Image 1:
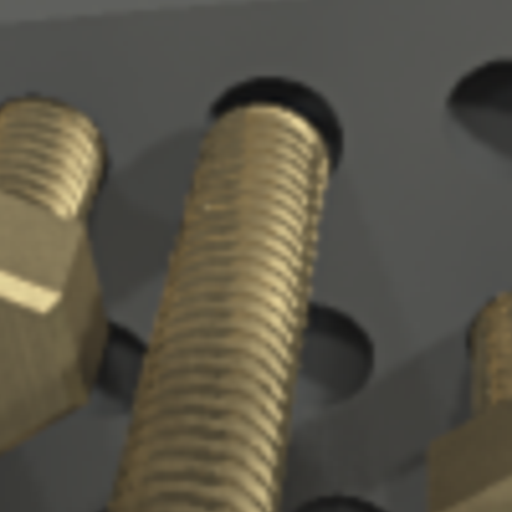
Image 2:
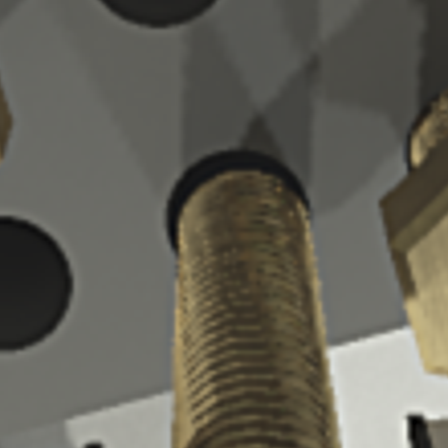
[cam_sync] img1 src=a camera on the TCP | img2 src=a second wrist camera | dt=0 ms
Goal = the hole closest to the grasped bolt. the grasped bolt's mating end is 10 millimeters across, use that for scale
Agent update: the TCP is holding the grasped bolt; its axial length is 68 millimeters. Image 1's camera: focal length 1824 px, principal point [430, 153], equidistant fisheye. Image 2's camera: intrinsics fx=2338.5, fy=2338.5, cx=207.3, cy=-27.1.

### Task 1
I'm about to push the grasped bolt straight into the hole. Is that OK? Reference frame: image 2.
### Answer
Yes. It's lined up and straight, so slide it straight in.
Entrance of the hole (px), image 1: [273, 139]
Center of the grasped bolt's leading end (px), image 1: [263, 158]
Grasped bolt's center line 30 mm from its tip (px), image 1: [213, 406]
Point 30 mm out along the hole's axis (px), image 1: [228, 377]
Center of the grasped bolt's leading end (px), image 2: [243, 231]
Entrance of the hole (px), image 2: [238, 218]
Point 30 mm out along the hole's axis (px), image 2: [242, 377]
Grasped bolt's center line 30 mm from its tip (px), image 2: [252, 395]
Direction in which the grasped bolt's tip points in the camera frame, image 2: [0.00, -0.23, 0.97]
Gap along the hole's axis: 0.0029 m
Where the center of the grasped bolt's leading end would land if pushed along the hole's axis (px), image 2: [243, 218]
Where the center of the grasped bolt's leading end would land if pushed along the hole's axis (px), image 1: [267, 138]
